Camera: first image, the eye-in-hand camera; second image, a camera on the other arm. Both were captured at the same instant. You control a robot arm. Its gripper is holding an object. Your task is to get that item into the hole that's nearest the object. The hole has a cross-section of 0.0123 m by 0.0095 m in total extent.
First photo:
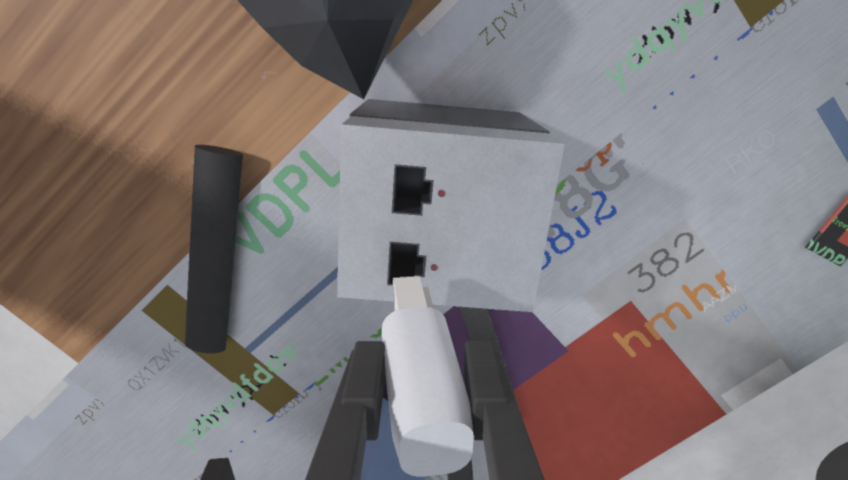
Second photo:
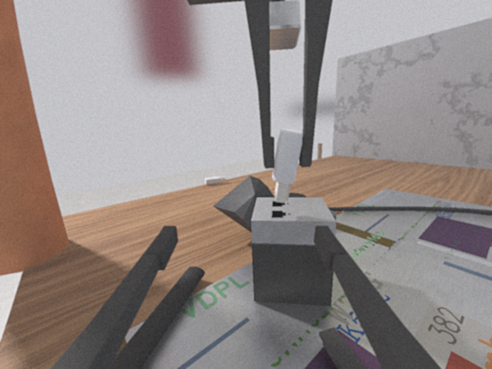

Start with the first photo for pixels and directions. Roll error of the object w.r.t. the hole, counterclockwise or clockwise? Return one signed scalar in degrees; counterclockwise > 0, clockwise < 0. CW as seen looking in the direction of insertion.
5

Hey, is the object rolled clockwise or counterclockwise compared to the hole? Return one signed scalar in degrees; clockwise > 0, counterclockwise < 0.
-5

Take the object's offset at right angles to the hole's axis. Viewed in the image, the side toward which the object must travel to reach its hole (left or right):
Left

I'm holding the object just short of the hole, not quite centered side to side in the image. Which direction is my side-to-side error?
Rightward.

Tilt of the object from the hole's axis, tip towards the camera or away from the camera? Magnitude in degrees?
8° towards

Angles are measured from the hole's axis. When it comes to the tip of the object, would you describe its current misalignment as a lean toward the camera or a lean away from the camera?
Toward

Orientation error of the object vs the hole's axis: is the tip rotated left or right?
left

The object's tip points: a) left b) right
a

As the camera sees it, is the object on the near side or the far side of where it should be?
the far side

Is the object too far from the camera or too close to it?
Too far from the camera, by 2.8 mm.
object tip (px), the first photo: (406, 295)
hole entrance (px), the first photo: (403, 264)
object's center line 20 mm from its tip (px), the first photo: (416, 347)
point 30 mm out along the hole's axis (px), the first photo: (397, 318)
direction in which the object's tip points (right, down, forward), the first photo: [-0.14, -0.49, 0.86]
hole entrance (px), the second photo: (277, 214)
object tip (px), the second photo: (279, 198)
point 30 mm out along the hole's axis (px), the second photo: (277, 174)
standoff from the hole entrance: 13.1 mm
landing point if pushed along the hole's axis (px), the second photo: (279, 215)
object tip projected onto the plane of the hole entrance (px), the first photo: (408, 274)
